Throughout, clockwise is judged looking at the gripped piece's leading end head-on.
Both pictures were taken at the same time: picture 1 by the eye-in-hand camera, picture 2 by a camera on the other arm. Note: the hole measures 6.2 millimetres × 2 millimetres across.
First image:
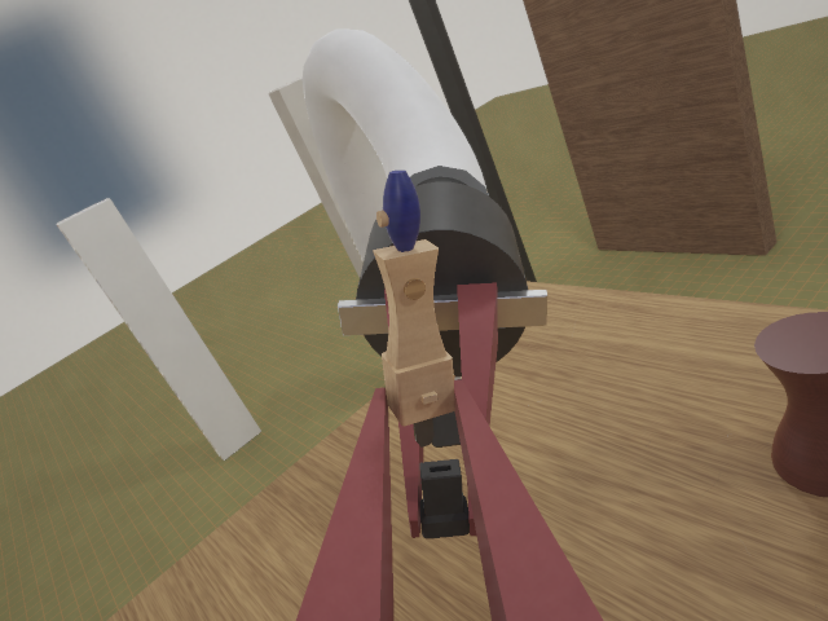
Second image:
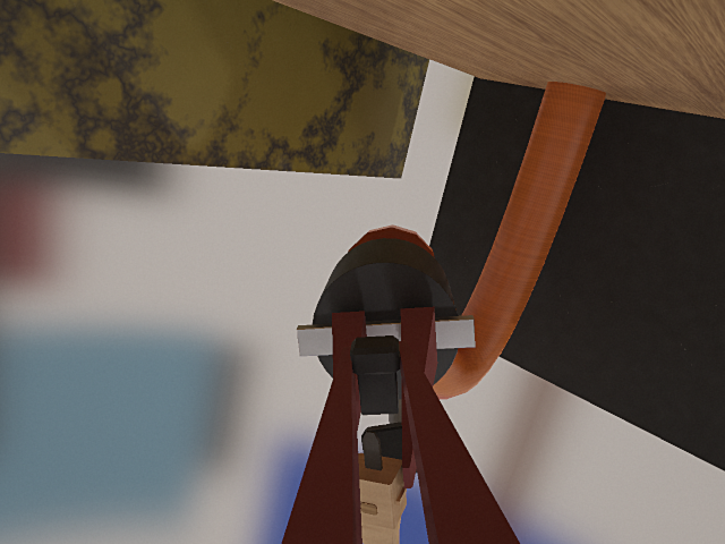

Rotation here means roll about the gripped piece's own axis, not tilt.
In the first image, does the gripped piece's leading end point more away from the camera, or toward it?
Away
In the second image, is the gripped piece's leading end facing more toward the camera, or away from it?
Toward
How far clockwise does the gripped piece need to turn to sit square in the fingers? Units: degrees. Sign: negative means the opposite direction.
-19
